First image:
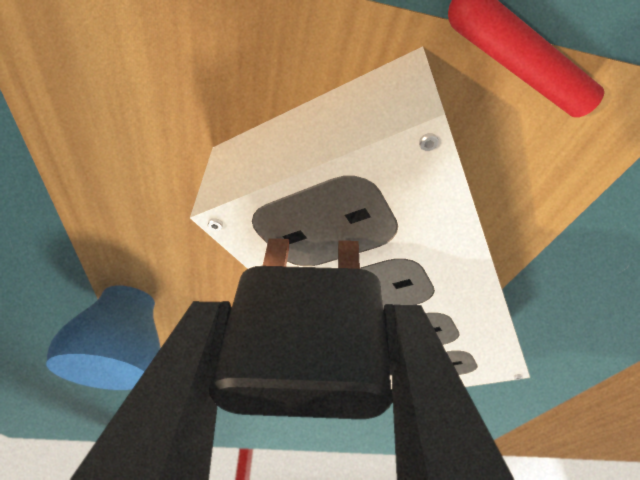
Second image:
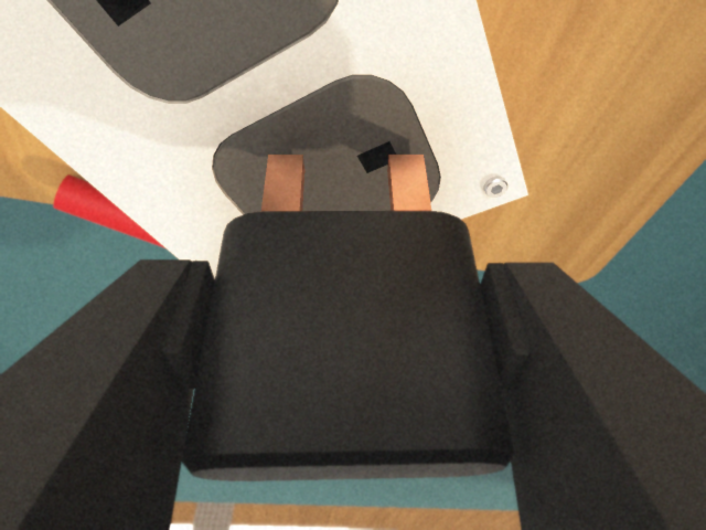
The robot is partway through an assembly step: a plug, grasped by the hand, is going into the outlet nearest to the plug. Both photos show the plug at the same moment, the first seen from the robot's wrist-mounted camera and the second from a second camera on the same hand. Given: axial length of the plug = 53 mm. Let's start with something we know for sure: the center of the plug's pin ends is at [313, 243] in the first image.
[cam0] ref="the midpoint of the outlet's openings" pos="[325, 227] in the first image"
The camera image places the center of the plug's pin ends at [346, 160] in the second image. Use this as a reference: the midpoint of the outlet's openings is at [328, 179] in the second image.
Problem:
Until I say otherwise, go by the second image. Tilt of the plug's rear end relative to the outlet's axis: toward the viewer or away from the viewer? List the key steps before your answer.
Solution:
If it were straight, the plug would be seen about 33° from end-on
It's seen about 43° from end-on
Its rear end leans 43 - 33 = 10° away from the viewer, so its tip points toward the viewer
So: Away
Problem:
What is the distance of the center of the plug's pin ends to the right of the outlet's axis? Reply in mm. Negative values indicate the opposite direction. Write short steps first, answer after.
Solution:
Tip at [346, 160], outlet at [328, 179]
Gap along the axis ≈ 2.0 mm
Pushed straight in, it lands at [346, 154]
Its miss has a component of 17.2 px to the right
Scale that way ≈ 5.13 px/mm
Offset = 17.2 / 5.13 = 3.4 mm
So: 3.4
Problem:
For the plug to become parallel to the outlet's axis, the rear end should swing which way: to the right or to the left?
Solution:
Left
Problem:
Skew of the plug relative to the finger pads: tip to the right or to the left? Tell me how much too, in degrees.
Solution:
Left, 1°
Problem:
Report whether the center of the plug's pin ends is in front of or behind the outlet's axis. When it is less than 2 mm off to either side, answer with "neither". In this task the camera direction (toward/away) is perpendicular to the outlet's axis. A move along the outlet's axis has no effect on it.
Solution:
In front
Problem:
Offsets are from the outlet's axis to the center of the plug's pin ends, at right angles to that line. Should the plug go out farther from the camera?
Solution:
Yes
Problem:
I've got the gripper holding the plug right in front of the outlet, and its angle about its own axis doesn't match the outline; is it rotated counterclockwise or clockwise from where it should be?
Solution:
It's rotated 28° clockwise from where it should be.
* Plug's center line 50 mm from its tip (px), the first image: [301, 390]
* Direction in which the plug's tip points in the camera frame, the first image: [0.04, -0.64, 0.77]
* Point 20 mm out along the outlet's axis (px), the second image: [323, 250]
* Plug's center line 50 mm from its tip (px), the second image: [349, 447]
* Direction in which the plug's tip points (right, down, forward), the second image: [-0.02, -0.84, 0.54]
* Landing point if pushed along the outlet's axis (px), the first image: [313, 238]
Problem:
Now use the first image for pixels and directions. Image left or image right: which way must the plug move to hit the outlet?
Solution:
Image right
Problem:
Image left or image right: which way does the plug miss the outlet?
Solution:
Image left
